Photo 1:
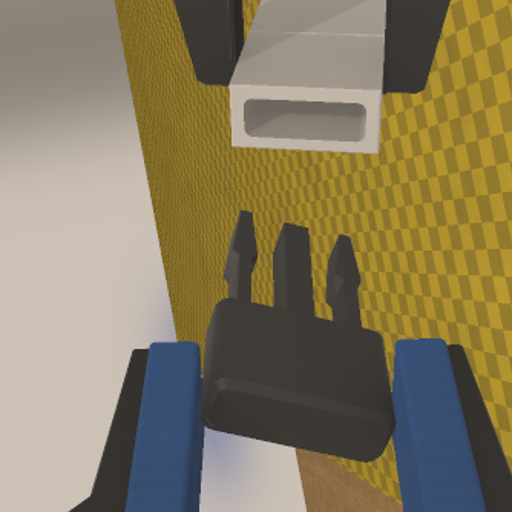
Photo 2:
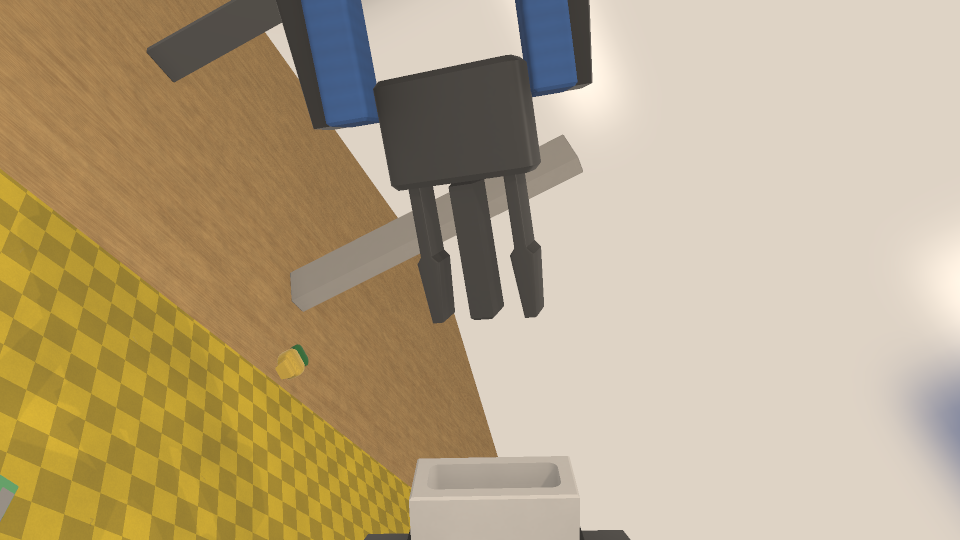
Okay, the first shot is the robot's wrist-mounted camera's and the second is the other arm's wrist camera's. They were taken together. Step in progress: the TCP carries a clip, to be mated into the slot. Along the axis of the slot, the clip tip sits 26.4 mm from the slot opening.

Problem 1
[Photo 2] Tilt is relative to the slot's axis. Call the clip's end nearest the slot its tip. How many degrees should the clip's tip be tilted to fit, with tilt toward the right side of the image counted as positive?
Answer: -8°
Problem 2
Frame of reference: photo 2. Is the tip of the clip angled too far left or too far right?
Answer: Too far right
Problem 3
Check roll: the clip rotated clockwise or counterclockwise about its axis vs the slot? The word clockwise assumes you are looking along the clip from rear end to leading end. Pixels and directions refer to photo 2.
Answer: Clockwise
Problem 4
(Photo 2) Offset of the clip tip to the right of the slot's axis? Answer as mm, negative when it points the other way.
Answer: -0.3
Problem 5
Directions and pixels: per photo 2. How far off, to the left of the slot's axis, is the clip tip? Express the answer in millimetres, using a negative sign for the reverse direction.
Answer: +0.3
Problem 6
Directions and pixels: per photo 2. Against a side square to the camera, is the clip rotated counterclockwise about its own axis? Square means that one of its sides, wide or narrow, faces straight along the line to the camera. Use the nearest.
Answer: No
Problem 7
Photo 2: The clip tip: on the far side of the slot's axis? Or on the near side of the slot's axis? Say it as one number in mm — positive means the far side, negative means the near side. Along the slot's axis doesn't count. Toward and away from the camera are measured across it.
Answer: +8.2
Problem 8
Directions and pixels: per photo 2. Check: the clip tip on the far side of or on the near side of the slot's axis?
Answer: Far side
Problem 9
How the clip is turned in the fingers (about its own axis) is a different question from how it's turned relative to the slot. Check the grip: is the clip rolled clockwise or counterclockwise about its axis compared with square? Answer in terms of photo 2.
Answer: Clockwise
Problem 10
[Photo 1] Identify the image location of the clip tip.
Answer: (290, 238)
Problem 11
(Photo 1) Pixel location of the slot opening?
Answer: (304, 120)
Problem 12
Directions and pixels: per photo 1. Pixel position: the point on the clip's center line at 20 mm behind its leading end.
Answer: (293, 317)
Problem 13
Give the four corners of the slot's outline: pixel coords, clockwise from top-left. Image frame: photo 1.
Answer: (243, 98), (366, 103), (365, 142), (244, 136)
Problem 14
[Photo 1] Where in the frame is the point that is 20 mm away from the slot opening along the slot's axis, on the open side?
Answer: (292, 176)
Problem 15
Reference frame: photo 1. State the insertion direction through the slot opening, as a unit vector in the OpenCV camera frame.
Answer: [0.15, -0.50, 0.85]
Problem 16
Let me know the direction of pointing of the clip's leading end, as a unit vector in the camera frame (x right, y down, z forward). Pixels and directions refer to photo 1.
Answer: [0.01, -0.51, 0.86]
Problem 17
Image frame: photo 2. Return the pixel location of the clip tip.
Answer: (488, 314)
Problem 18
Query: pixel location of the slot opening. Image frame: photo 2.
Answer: (493, 475)
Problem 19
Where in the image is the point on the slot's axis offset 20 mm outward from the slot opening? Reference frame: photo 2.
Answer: (491, 365)
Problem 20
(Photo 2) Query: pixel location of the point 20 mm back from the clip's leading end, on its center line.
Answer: (469, 202)
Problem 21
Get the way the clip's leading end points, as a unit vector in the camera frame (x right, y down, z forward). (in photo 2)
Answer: [0.16, 0.97, 0.21]
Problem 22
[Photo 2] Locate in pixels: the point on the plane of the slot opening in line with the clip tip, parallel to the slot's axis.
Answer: (491, 451)
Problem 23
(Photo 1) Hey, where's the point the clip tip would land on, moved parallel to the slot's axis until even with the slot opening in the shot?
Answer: (306, 158)
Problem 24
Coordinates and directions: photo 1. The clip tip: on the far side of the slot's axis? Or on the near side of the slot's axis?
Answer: Far side
